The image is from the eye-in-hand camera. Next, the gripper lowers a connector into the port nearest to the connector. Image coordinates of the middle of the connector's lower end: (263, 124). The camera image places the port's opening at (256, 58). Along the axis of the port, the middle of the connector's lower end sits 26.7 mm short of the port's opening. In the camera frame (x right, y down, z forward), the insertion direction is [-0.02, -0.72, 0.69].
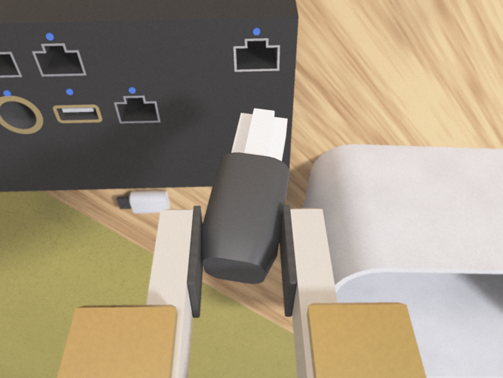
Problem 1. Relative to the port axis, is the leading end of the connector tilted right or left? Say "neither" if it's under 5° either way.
Right
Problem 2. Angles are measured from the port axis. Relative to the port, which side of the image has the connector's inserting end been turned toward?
Right
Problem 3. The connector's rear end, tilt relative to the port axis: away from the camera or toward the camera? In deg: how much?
9° away
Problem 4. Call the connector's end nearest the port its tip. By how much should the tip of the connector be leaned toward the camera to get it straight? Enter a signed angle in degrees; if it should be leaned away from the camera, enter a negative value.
-9°
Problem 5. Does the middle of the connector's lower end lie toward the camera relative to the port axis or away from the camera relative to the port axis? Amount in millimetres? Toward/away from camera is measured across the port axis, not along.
3 mm away
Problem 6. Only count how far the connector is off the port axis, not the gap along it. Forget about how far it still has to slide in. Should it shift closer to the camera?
Yes
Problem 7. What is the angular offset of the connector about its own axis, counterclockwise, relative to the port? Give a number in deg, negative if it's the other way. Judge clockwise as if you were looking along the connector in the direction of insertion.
-2
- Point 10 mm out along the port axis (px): (257, 78)
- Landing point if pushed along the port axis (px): (260, 67)
